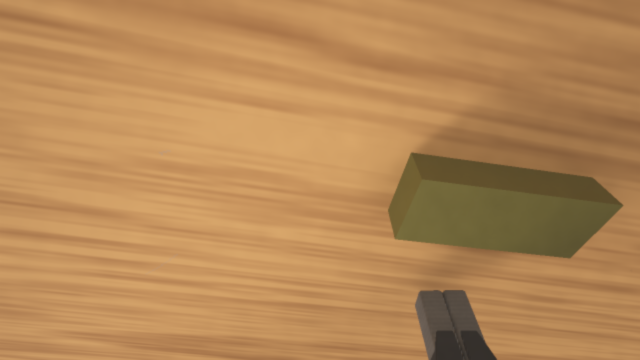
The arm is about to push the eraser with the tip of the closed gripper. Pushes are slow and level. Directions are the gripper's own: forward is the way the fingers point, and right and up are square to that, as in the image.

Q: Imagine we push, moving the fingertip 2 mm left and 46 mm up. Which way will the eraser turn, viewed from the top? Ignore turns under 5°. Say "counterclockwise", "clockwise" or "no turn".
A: clockwise

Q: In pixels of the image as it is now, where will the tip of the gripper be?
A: [470, 192]

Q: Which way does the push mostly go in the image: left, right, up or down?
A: up
